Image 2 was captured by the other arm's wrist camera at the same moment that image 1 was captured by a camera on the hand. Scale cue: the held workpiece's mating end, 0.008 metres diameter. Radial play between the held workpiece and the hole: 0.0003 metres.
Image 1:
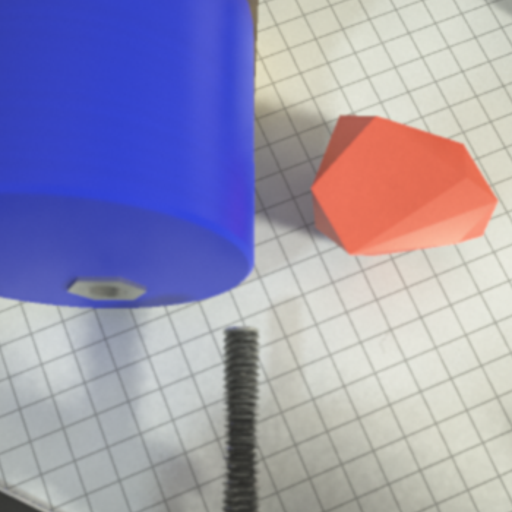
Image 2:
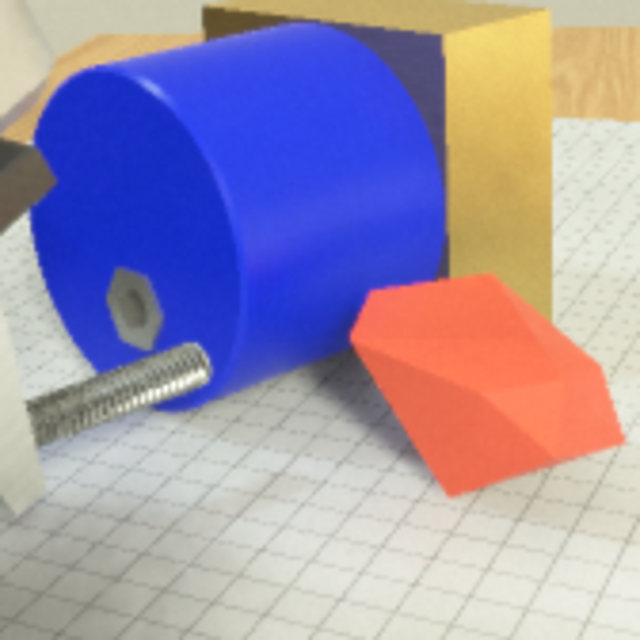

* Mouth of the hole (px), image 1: x=106, y=291
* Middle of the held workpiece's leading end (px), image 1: x=241, y=329
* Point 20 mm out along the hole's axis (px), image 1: x=101, y=385
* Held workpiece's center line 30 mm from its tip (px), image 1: x=241, y=477
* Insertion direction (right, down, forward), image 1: [0.00, -0.98, 0.21]
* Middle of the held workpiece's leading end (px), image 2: x=197, y=363
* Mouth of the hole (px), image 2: x=132, y=309
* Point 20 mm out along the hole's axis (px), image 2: x=45, y=338
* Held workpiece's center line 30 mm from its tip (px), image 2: x=53, y=416
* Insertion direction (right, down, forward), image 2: [0.81, -0.21, 0.55]
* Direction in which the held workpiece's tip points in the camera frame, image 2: [0.81, -0.21, 0.55]
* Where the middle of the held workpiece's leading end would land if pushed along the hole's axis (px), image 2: x=233, y=349
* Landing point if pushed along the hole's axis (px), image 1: x=241, y=291
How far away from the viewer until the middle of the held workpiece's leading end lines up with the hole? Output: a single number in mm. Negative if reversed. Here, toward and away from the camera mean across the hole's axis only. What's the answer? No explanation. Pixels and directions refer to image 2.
25.6
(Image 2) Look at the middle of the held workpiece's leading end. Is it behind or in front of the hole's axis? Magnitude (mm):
In front, 25.6 mm
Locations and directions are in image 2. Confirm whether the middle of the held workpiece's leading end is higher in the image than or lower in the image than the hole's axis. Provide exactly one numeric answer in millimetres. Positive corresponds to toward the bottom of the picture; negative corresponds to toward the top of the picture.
12.8
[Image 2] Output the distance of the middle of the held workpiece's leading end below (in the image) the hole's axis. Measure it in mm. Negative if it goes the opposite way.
12.8
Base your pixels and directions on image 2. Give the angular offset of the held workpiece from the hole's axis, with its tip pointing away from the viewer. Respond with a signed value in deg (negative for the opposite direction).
0
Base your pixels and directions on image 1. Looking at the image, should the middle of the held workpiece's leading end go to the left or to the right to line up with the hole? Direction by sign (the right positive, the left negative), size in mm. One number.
-28.5
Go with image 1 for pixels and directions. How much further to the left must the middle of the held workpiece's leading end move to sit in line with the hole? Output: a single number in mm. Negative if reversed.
28.5
